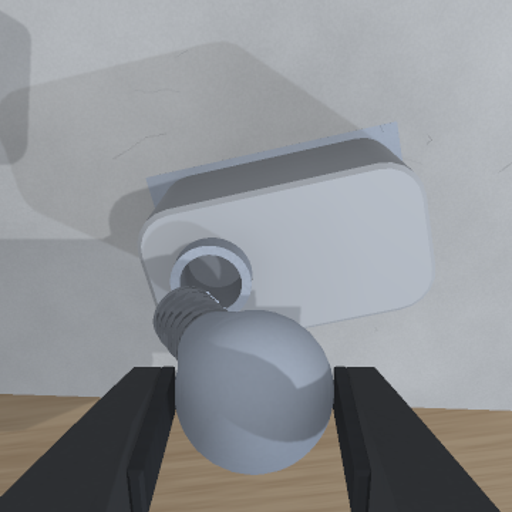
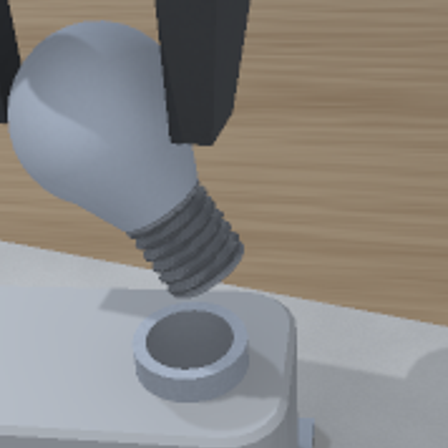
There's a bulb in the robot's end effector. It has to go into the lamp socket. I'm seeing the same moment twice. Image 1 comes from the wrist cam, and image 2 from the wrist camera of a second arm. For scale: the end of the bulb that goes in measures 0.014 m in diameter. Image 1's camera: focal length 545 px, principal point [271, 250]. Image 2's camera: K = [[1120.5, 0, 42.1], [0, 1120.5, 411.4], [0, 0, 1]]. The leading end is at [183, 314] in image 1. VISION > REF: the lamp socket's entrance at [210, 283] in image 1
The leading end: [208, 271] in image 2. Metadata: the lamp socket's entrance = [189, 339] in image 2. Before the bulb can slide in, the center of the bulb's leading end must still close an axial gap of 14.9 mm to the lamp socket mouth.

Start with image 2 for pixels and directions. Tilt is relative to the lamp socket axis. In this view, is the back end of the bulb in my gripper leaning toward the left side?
Yes
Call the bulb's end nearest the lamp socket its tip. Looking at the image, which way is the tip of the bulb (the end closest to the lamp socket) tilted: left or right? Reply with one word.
right
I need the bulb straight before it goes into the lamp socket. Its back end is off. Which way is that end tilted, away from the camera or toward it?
Away from the camera.
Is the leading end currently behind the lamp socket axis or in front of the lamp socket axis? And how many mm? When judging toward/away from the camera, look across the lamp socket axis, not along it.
in front, 1.4 mm
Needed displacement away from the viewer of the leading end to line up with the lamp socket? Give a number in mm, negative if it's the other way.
1.4
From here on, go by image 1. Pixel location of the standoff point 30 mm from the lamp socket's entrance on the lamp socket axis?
[194, 351]
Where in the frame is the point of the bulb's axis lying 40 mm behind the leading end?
[287, 423]
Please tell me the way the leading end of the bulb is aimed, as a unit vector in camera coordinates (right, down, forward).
[-0.52, -0.32, 0.79]
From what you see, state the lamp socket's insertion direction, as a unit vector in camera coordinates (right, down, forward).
[0.00, -0.36, 0.93]
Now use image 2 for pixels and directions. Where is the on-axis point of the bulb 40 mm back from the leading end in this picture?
[57, 59]
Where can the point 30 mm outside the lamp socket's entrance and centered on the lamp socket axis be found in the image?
[174, 189]
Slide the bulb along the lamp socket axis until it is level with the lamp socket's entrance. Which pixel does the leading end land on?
[214, 342]
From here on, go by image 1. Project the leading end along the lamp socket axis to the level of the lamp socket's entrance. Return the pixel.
[192, 285]
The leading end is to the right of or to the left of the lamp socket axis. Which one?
left
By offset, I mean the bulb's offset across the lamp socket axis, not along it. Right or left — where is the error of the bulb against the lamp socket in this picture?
Left
